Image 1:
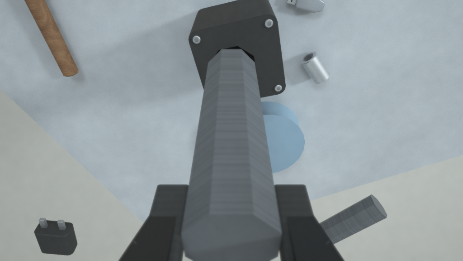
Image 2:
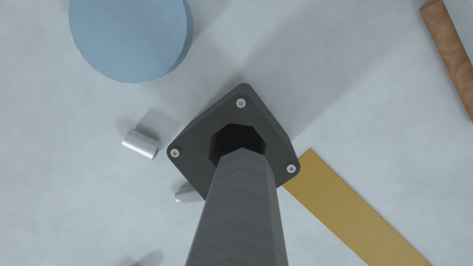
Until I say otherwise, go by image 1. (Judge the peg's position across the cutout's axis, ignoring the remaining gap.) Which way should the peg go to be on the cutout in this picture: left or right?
right
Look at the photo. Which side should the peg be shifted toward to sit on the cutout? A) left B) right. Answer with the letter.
B
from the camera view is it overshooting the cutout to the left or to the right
to the left
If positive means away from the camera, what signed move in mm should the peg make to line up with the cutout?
+7.5 mm
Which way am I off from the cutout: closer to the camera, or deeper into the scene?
Closer to the camera.
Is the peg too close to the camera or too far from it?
Too close
